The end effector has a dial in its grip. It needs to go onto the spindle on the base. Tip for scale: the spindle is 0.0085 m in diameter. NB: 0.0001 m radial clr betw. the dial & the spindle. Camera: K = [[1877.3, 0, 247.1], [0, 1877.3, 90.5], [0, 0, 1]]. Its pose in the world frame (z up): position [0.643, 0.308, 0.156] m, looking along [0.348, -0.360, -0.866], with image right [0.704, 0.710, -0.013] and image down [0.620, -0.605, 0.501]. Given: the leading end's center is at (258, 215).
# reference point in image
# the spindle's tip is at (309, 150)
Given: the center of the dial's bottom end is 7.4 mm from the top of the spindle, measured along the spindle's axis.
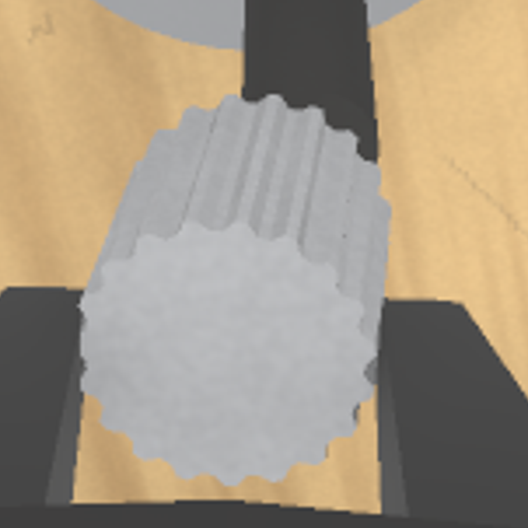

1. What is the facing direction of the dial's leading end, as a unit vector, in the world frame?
[0.16, -0.01, -0.99]
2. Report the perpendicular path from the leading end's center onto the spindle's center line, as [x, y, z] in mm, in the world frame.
[2.3, 2.1, 0.0]
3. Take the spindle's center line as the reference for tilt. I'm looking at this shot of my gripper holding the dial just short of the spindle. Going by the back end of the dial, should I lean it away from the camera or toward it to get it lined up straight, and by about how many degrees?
Away from the camera, 7°
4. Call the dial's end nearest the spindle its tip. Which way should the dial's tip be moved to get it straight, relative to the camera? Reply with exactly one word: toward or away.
toward
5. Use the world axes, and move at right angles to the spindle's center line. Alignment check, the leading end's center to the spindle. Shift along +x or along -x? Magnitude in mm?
2.3 mm +x
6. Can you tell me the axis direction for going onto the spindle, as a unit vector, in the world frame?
[0.00, 0.00, -1.00]
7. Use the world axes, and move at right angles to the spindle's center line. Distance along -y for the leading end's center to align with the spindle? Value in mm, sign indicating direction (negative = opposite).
-2.1
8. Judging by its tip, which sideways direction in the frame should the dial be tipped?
Left
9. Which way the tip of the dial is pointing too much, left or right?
It points too much to the right.
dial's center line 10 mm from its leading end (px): (237, 301)
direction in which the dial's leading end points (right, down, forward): [0.12, -0.39, 0.91]
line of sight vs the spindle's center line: 32 deg
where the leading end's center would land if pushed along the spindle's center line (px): (259, 147)
